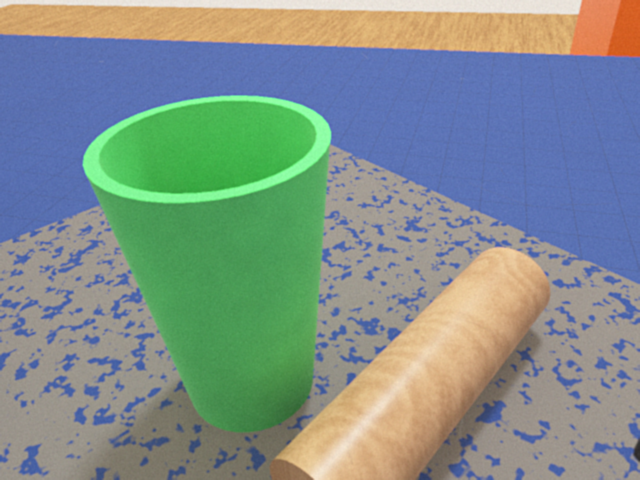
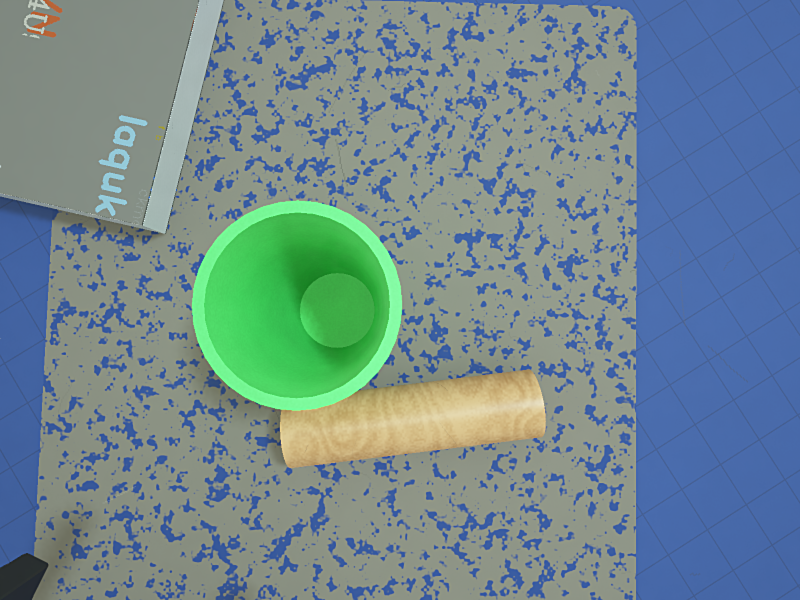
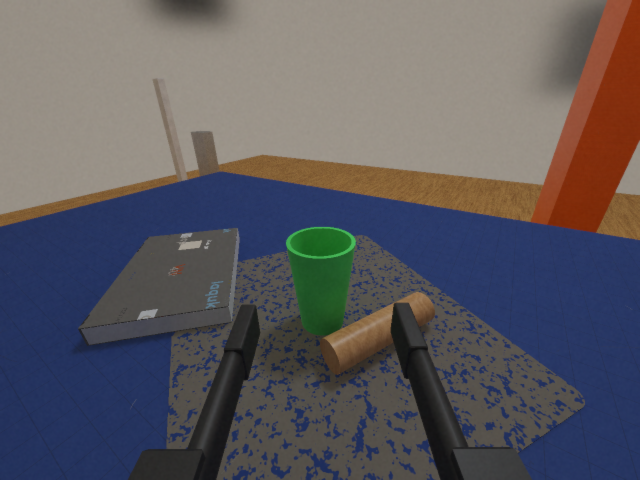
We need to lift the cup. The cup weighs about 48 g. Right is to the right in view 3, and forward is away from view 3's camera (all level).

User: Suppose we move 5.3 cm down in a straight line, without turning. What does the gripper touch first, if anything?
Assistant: Nothing
